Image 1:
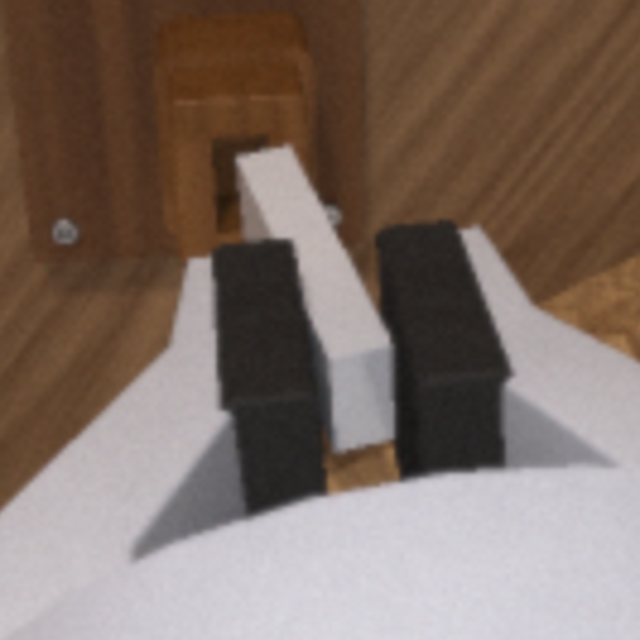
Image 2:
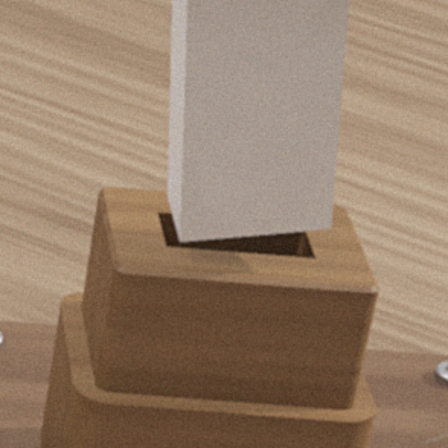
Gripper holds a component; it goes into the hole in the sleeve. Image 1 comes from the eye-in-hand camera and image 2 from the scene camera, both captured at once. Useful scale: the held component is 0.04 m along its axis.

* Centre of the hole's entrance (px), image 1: (241, 184)
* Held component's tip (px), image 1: (266, 195)
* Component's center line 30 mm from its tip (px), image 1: (336, 343)
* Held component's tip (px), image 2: (248, 211)
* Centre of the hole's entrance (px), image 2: (235, 235)
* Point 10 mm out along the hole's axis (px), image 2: (254, 135)
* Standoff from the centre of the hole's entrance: 4 mm
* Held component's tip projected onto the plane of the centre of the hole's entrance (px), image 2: (241, 250)
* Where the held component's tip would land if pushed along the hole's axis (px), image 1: (265, 182)
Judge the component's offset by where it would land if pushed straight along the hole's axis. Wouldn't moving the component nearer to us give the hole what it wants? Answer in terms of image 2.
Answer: No
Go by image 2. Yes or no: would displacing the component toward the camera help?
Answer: No
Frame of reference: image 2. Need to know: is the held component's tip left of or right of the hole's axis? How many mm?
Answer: Right, 1 mm
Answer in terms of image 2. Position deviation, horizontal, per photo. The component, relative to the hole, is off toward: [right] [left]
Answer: Right
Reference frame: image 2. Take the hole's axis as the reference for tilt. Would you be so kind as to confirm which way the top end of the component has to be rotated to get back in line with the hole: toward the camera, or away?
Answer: Away
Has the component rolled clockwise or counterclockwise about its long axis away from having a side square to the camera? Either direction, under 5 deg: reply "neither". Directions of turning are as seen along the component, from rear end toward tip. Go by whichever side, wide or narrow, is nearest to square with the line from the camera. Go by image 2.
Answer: Counterclockwise
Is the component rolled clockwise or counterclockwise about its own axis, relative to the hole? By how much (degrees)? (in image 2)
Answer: Counterclockwise, 4 deg
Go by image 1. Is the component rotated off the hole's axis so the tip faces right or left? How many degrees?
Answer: Left, 11 deg
